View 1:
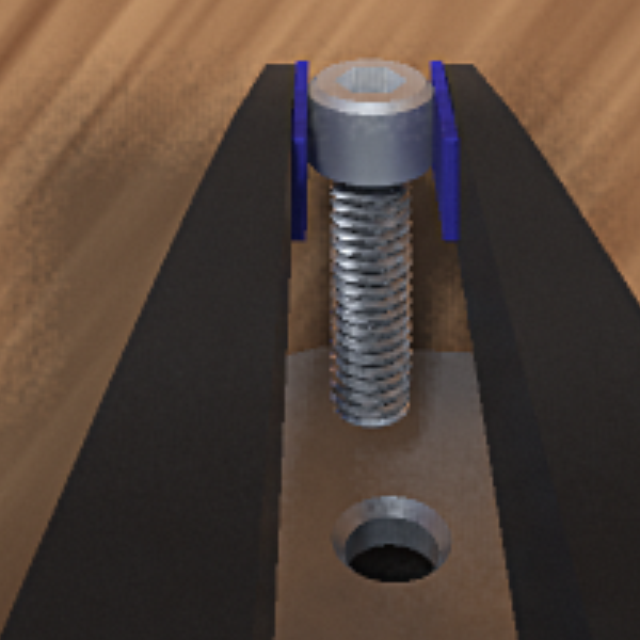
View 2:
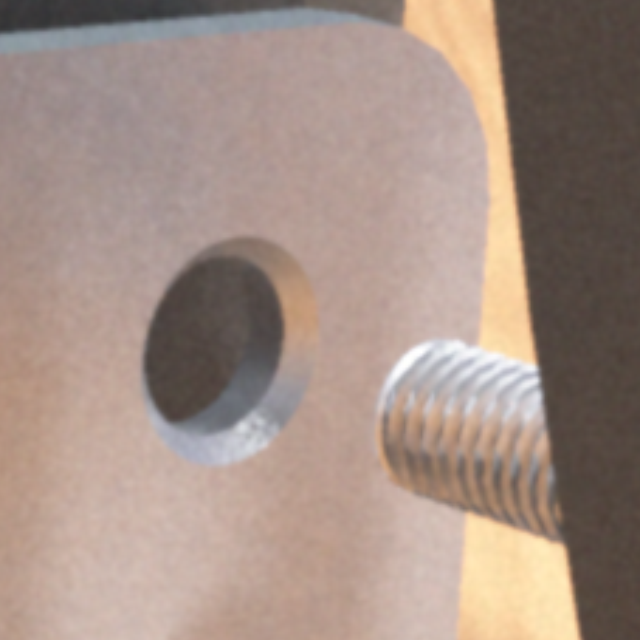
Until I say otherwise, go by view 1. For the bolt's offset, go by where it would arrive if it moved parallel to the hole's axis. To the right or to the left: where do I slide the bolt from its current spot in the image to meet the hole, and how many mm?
To the right, 2 mm
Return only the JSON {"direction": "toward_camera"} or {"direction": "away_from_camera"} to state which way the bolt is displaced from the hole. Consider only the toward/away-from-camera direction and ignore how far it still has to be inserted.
{"direction": "away_from_camera"}
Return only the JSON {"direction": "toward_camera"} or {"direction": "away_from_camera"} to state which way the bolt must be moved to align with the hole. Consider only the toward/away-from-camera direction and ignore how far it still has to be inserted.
{"direction": "toward_camera"}
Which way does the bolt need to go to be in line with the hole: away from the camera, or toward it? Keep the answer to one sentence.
It needs to go toward the camera.
